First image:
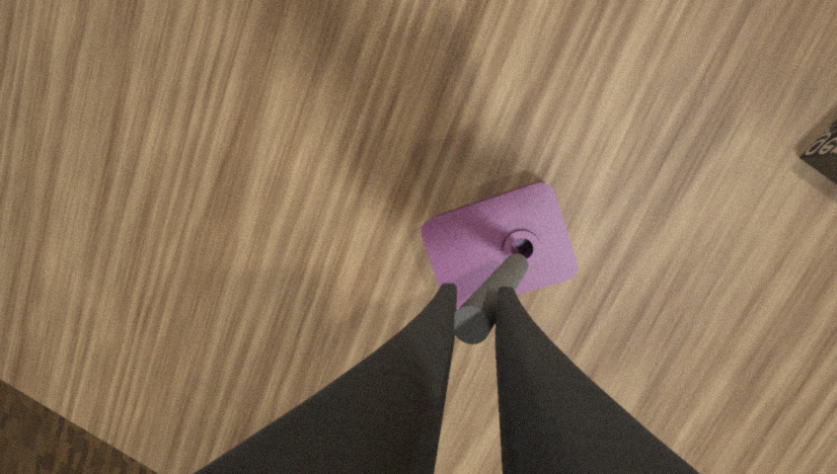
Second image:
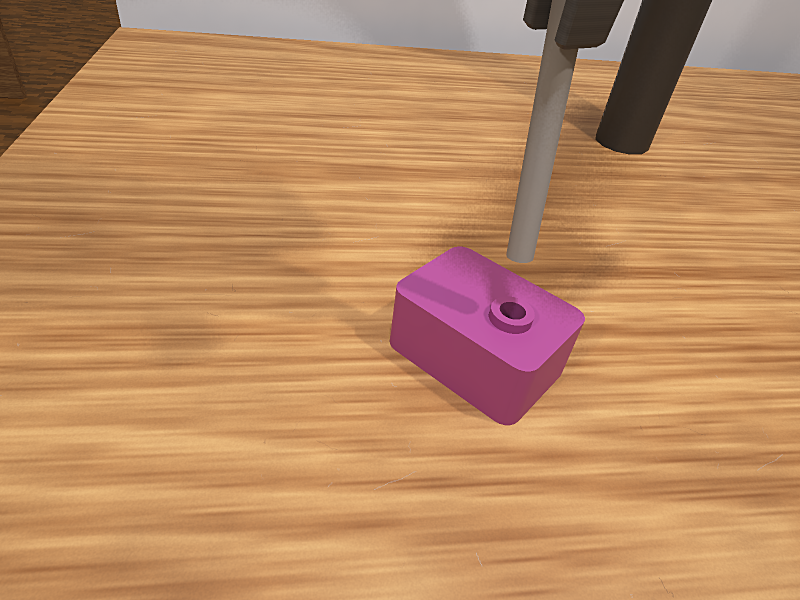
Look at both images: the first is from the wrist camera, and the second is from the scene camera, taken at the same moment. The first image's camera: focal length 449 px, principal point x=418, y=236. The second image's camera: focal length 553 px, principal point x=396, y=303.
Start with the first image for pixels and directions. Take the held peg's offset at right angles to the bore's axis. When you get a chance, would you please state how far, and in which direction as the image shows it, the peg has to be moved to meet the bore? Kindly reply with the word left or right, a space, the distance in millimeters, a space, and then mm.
right 2.2 mm
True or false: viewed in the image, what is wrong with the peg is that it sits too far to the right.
False
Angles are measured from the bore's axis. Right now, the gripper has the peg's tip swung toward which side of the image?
Right
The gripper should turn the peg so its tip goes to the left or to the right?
So the tip goes to the left.
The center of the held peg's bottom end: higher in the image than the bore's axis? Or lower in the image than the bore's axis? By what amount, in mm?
Lower, 2.7 mm
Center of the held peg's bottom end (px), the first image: x=516, y=265
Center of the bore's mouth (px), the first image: x=522, y=248
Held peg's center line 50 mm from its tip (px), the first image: x=494, y=293
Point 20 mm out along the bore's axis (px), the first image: x=522, y=256
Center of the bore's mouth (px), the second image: x=512, y=310
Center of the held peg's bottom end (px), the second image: x=519, y=256
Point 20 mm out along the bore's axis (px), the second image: x=525, y=270
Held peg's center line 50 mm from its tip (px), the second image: x=547, y=118
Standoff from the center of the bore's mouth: 25.9 mm
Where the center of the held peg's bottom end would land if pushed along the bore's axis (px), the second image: x=504, y=308
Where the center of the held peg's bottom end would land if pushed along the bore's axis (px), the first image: x=517, y=254
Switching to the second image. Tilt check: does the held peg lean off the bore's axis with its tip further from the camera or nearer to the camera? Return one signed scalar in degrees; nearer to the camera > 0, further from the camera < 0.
5
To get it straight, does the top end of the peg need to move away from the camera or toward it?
Toward
